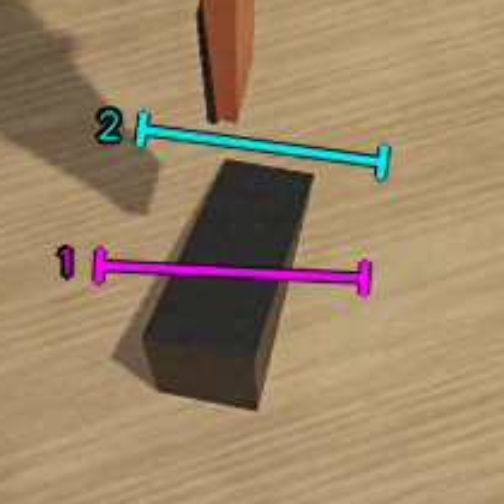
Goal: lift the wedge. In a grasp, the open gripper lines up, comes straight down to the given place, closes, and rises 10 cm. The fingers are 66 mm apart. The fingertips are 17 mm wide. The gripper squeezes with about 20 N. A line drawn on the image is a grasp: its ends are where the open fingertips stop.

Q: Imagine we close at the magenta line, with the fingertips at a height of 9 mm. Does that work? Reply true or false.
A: true
